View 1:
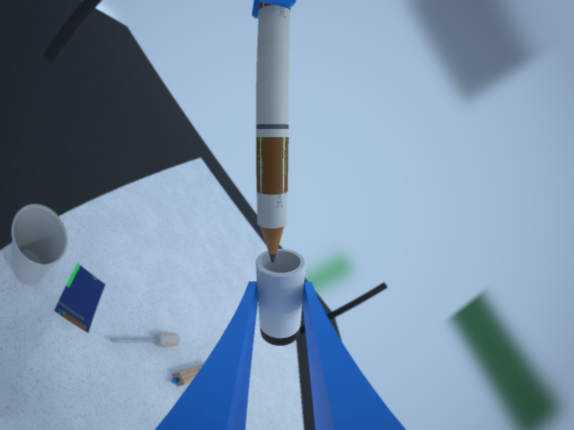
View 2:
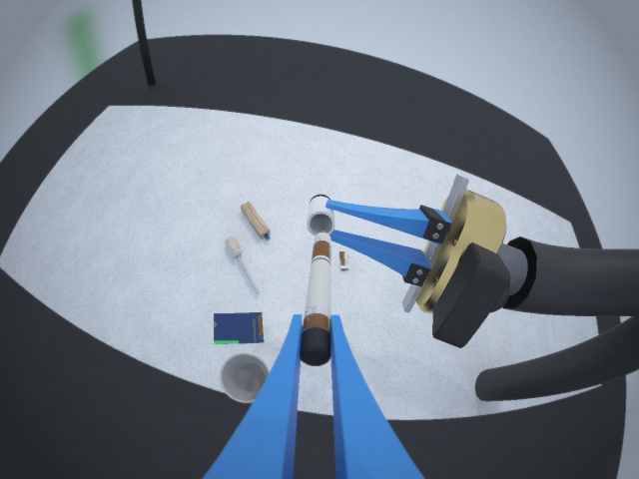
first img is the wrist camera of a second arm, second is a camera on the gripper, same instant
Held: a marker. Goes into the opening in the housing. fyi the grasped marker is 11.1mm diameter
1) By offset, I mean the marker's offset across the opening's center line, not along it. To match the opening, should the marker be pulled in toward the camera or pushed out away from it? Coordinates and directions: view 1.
Pushed out

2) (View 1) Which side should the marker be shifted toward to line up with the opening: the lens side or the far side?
the far side

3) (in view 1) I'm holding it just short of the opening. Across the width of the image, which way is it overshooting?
To the left.

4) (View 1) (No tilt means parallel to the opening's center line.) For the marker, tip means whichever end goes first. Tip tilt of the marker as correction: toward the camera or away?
As correction, the tip should be tilted 2° away from the camera.

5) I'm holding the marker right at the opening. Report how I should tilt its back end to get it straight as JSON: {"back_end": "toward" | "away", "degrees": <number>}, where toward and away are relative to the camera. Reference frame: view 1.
{"back_end": "toward", "degrees": 2}

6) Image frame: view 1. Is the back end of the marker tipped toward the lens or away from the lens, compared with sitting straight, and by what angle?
Away from the lens, 2°
